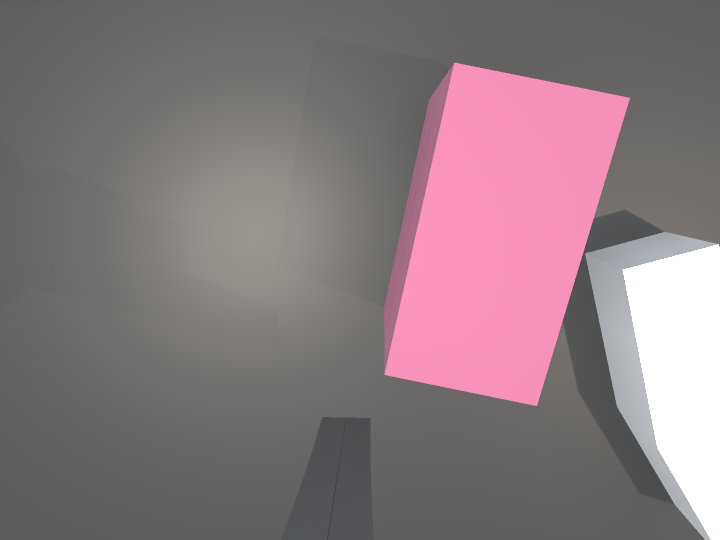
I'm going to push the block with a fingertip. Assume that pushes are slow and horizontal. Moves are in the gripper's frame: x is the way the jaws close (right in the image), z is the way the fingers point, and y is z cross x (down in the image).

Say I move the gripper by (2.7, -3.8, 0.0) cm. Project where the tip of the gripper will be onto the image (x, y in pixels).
(445, 307)

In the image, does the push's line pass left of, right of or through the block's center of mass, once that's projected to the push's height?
Through it

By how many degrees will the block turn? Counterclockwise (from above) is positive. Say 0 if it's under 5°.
0

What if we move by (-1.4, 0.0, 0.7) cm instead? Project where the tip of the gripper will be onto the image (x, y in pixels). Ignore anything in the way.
(302, 421)

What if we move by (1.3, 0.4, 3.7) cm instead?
(391, 389)
